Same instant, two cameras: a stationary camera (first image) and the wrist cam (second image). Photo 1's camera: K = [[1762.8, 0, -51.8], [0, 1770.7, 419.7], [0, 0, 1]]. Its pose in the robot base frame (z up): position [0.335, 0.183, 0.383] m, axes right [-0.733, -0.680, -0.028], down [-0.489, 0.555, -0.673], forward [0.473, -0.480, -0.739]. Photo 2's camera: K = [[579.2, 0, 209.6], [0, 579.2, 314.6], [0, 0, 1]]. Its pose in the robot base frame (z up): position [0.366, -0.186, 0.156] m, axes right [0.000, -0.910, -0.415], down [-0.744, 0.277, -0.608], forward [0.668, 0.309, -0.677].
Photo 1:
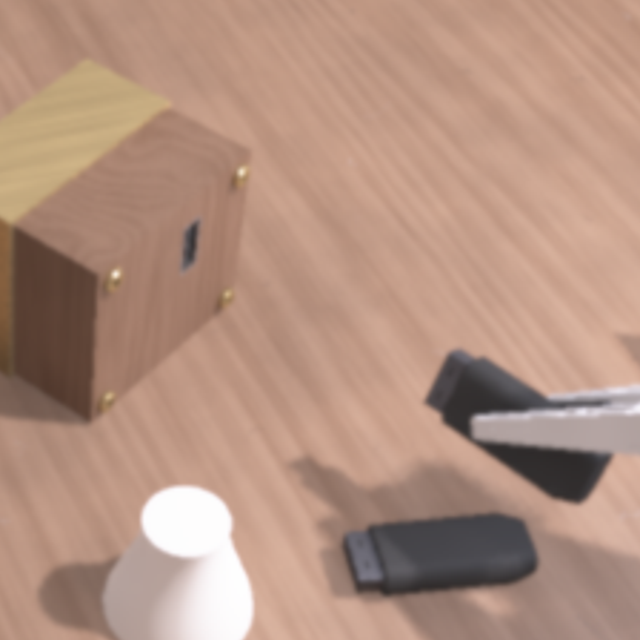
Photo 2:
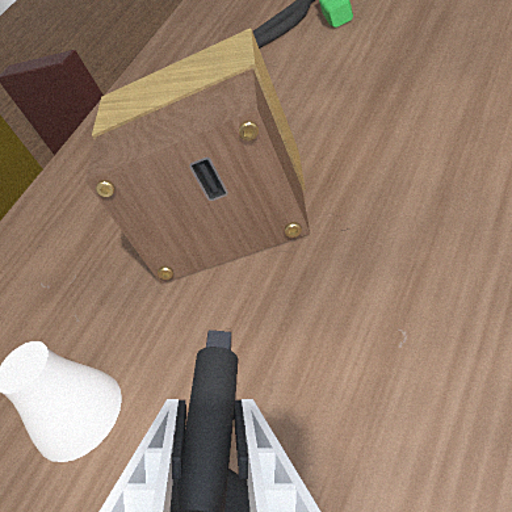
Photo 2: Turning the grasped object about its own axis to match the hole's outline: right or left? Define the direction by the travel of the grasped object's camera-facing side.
left
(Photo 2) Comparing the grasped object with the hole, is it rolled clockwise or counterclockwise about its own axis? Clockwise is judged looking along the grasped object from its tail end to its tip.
clockwise
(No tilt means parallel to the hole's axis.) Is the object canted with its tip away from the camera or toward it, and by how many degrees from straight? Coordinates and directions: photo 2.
Tip toward the camera, 2°
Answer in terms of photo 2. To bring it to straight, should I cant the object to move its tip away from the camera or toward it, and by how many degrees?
Tip away from the camera, 2°
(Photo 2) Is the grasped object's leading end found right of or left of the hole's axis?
right
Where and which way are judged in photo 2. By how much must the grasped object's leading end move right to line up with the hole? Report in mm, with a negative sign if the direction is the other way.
-3
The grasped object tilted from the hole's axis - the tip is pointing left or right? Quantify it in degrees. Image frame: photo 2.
right, 6°
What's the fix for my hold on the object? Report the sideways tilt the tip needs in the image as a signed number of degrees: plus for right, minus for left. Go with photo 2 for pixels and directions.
-6°
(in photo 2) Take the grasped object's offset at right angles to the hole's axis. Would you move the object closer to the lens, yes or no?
No
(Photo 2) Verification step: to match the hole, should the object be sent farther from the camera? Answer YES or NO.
YES
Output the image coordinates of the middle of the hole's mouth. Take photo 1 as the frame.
x=190, y=246
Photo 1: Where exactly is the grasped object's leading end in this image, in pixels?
x=441, y=375
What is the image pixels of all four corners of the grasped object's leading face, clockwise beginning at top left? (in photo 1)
x=448, y=350, x=460, y=347, x=434, y=399, x=422, y=403
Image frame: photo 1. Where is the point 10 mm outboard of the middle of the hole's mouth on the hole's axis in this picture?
x=218, y=261
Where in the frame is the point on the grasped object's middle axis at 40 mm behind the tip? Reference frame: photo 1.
x=567, y=459
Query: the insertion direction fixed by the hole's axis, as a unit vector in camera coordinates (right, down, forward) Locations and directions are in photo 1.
[-0.73, -0.49, 0.47]
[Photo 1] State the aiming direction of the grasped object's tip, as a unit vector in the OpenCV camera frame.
[-0.65, -0.55, 0.53]
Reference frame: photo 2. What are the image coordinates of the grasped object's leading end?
x=219, y=348
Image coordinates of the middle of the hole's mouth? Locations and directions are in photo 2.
x=209, y=179
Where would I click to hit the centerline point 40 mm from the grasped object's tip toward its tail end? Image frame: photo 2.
x=203, y=487
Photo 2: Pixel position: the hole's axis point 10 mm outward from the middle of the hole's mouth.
x=209, y=196
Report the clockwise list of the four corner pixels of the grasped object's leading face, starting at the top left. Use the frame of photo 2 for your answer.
x=208, y=329, x=232, y=331, x=230, y=366, x=208, y=364
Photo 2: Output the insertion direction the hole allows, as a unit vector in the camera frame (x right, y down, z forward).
[0.00, -0.74, 0.67]
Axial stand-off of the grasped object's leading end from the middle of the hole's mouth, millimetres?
81 mm
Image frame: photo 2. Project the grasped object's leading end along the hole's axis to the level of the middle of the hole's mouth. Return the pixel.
x=217, y=176
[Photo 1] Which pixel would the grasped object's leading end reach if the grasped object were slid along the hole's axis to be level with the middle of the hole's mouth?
x=197, y=240
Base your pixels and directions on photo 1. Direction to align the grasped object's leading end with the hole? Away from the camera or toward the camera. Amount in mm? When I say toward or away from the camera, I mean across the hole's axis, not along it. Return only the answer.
toward, 2 mm
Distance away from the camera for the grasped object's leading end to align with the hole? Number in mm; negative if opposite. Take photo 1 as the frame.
-2
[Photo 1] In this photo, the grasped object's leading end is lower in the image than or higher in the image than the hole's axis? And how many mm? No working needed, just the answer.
higher, 2 mm
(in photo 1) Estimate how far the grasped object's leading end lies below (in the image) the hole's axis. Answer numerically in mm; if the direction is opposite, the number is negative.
-2
